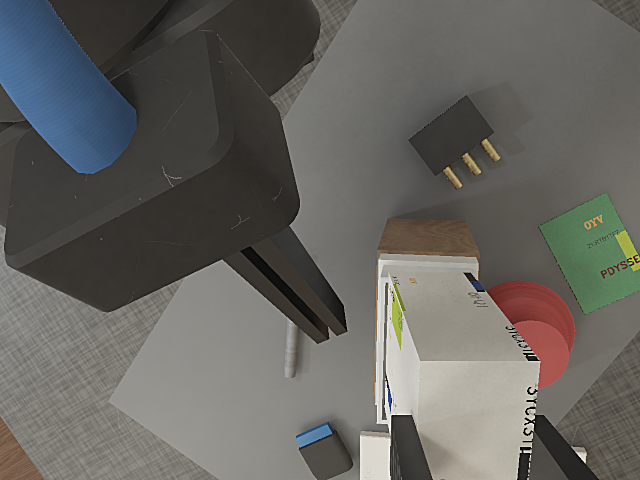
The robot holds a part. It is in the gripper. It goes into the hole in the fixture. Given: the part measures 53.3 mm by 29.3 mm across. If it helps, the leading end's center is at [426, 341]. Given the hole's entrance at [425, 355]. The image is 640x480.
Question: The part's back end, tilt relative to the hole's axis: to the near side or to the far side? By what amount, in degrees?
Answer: far side, 4°

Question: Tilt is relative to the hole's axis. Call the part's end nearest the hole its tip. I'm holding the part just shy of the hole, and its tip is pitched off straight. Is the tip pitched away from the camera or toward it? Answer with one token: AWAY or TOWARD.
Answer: TOWARD

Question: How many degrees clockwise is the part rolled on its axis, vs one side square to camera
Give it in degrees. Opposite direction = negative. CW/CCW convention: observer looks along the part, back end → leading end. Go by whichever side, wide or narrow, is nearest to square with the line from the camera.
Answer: 23

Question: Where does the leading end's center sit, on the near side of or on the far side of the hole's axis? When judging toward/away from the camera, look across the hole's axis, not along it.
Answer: near side

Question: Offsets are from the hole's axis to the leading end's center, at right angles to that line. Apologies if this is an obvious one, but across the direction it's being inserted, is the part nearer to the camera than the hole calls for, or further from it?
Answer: nearer

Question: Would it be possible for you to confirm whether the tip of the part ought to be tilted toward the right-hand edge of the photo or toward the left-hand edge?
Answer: It ought to be tilted toward the right-hand edge.

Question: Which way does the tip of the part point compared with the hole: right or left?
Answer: Left

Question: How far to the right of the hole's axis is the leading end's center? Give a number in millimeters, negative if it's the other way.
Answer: 0.6

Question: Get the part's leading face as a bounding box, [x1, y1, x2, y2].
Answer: [384, 272, 471, 407]

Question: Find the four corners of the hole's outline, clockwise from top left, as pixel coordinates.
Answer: [385, 282], [472, 286], [464, 426], [381, 419]

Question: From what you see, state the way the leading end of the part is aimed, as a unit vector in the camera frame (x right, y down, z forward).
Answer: [0.00, -0.25, 0.97]

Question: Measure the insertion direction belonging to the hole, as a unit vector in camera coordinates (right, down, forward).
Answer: [0.16, -0.19, 0.97]

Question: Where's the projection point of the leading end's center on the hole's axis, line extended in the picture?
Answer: [425, 362]

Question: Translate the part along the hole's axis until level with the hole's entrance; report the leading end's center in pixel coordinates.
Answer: [426, 335]
